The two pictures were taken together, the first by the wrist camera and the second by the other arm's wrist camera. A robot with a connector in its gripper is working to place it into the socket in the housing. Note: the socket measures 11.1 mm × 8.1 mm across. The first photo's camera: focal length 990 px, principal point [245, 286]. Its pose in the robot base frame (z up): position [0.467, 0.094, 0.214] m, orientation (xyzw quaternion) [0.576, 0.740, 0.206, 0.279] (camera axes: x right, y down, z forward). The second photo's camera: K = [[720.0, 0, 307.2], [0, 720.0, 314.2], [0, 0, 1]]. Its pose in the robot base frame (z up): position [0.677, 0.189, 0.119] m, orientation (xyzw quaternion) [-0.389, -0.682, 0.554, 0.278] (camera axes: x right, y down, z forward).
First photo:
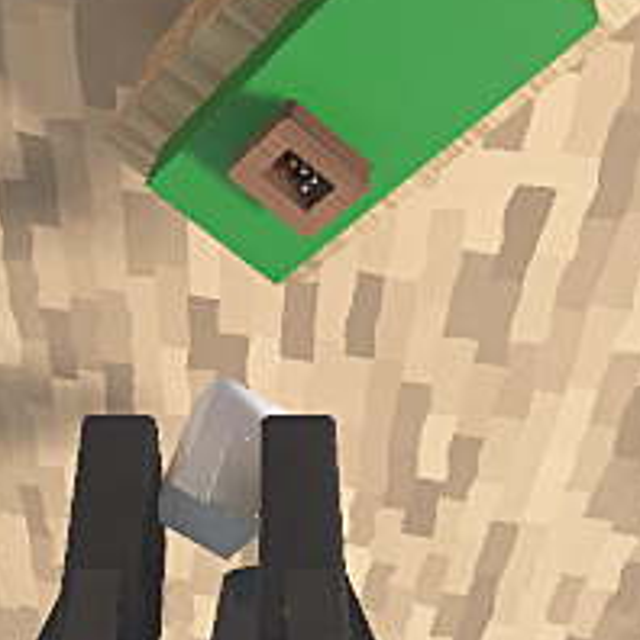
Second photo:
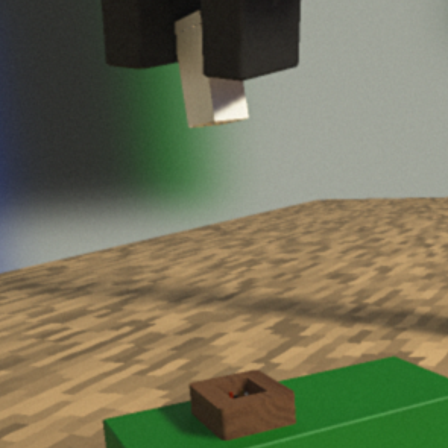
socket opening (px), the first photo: [298, 181]
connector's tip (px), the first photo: [240, 405]
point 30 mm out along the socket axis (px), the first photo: [271, 288]
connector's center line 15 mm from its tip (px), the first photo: [210, 493]
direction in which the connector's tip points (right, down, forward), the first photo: [0.24, -0.63, 0.74]
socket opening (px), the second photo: [240, 387]
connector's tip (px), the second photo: [218, 123]
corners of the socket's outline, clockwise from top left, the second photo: [213, 384], [247, 377], [268, 391], [232, 399]
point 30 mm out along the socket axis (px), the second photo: [229, 248]
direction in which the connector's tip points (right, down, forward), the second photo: [0.12, 0.97, 0.22]
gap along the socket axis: 54.6 mm
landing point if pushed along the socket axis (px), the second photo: [239, 388]
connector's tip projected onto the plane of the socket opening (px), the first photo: [297, 182]
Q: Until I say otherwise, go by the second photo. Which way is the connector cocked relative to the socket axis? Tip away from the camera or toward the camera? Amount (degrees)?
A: toward, 1°
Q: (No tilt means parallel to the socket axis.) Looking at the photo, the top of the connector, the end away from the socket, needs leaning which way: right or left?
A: right
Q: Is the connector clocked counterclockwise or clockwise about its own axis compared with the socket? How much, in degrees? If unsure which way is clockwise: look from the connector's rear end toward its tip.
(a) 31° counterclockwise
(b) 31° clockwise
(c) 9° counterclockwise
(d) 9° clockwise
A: c
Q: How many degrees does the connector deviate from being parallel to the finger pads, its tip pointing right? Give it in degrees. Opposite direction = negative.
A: 14
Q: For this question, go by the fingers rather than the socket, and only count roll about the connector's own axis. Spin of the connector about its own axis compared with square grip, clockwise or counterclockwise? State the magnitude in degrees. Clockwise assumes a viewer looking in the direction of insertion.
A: clockwise, 30°
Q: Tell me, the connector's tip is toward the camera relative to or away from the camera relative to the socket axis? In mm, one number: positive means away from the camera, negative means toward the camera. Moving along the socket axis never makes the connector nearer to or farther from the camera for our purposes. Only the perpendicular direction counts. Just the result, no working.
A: -0.1
